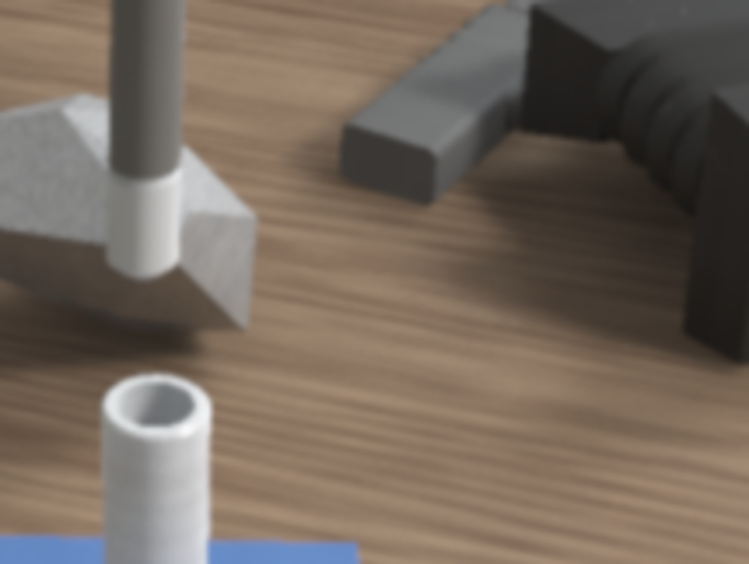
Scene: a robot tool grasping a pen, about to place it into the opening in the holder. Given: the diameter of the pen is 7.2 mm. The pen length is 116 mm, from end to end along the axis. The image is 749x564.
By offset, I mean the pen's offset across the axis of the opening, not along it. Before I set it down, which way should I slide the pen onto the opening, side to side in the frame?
Right

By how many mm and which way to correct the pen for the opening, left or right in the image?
1.4 mm right

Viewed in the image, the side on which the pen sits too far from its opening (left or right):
Left

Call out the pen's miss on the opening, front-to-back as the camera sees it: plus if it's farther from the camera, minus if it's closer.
-5.3 mm

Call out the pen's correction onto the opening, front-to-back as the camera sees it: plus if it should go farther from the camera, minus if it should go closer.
+5.3 mm

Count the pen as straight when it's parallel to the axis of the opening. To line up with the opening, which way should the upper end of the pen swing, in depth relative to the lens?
Toward the lens

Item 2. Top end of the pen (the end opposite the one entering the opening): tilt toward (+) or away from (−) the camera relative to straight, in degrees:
-3°
